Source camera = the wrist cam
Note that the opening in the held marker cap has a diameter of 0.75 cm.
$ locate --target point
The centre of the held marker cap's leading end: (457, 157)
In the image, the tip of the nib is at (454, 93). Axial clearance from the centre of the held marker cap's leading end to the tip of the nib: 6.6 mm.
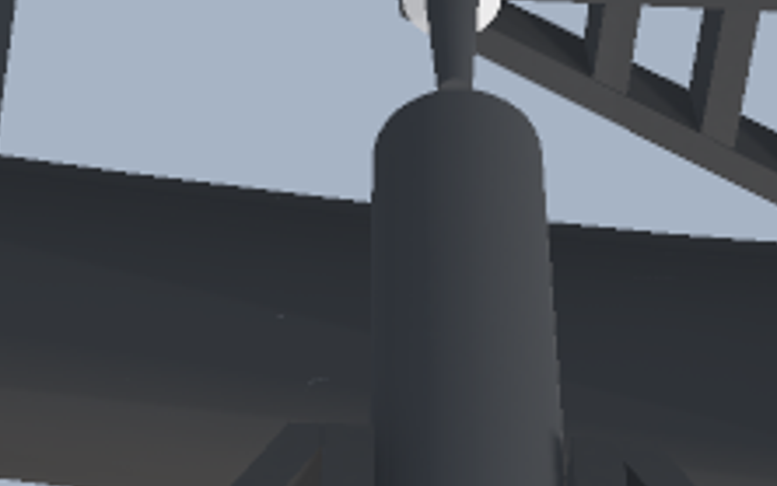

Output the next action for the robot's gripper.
It's lined up and straight, so push it straight on.
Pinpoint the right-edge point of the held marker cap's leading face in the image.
(542, 153)
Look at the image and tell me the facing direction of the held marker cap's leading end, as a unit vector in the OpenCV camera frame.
[0.05, -0.62, 0.78]
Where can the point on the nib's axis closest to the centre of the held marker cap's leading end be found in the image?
(457, 157)
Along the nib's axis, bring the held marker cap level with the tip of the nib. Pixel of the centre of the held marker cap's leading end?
(454, 93)
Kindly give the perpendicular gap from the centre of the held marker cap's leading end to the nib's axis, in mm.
0
